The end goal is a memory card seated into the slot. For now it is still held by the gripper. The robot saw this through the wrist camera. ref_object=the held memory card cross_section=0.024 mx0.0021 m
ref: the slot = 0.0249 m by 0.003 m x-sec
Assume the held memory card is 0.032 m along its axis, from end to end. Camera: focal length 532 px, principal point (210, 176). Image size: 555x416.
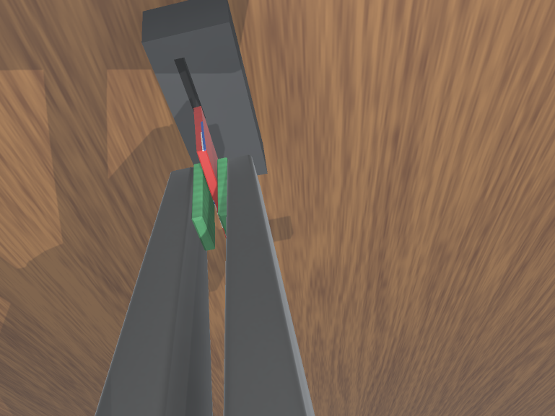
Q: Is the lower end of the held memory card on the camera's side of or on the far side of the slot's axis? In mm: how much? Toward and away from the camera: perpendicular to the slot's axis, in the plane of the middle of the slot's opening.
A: Far side, 3.9 mm

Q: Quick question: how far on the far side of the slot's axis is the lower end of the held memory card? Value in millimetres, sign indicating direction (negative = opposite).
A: 3.9

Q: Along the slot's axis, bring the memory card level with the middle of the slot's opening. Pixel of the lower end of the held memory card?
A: (206, 99)

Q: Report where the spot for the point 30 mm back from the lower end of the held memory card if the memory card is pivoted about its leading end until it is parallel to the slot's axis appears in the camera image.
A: (217, 239)

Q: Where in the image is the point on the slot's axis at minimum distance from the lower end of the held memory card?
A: (193, 138)

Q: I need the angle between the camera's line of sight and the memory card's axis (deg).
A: 21°

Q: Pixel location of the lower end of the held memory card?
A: (210, 146)

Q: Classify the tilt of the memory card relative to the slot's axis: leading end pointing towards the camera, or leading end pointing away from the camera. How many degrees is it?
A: Away, 28°

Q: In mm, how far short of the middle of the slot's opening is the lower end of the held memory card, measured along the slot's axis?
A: 18.7 mm

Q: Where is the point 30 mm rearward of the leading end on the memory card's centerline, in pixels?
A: (216, 194)

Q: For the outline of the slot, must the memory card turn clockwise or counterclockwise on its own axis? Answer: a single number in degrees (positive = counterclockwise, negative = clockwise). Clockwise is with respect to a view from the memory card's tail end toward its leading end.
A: -2

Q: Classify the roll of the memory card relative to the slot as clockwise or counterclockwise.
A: Counterclockwise

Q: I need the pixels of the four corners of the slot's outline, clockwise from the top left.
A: (173, 59), (184, 57), (205, 118), (196, 120)

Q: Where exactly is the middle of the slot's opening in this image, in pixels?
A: (190, 90)

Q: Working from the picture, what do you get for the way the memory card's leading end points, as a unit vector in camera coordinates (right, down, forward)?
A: [-0.05, -0.41, 0.91]

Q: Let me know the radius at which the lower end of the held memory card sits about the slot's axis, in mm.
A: 5.9 mm
